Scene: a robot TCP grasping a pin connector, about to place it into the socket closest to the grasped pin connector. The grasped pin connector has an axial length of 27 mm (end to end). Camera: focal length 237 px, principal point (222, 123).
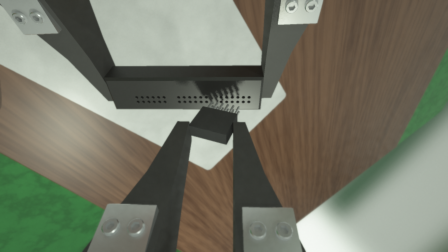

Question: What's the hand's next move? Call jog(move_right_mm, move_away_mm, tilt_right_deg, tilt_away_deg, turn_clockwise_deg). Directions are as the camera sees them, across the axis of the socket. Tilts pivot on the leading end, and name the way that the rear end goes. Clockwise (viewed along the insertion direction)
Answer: jog(5.9, -2.1, 20, 0, 1)

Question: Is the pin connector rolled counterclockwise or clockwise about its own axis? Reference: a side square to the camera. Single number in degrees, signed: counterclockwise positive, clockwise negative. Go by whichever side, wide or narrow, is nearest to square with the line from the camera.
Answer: +27.0

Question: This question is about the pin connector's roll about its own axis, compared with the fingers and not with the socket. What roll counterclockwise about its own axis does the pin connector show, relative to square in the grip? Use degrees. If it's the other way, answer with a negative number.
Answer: +2.0
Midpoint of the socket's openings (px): (235, 99)
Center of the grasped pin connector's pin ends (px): (225, 106)
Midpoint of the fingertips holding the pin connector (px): (211, 130)
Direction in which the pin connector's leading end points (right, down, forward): [0.37, -0.63, 0.69]
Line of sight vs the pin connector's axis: 42.8 degrees
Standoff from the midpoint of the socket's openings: 4.4 mm
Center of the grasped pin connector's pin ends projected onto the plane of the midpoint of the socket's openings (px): (225, 102)
